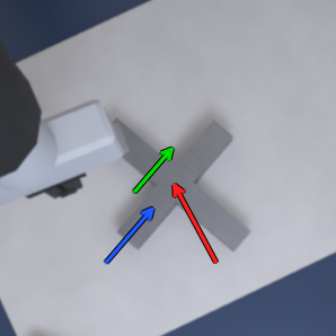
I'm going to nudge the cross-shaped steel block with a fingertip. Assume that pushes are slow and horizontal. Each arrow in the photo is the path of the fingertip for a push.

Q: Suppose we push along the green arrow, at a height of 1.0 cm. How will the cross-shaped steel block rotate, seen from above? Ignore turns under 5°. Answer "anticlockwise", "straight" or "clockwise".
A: clockwise
